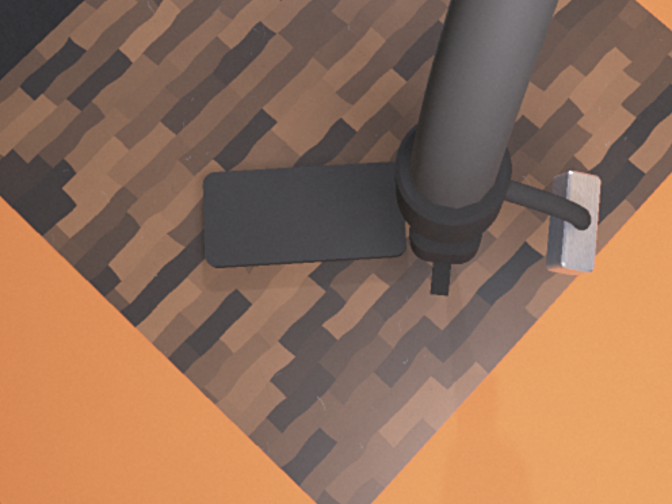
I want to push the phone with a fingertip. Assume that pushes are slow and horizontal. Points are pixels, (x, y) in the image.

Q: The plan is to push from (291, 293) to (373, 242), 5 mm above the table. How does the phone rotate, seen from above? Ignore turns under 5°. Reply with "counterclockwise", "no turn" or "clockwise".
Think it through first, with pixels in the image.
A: In the image, it goes mostly right.
The center of mass is at (304, 214).
The push's line passes below the center of mass.
Pushing right, below the center of mass, turns it counterclockwise.
Answer: counterclockwise
